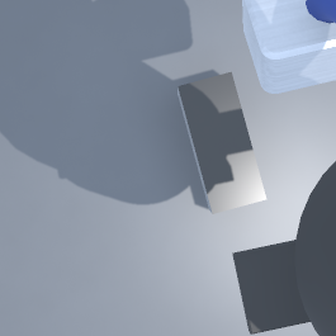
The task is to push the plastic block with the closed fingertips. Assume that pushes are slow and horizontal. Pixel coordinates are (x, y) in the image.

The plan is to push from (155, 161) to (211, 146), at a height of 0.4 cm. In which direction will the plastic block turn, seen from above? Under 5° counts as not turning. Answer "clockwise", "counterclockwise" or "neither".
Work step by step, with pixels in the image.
In the image, it goes mostly right.
The center of mass is at (219, 143).
The push's line passes through the center of mass.
Pushing right, through the center of mass, slides it with almost no turn.
Answer: neither
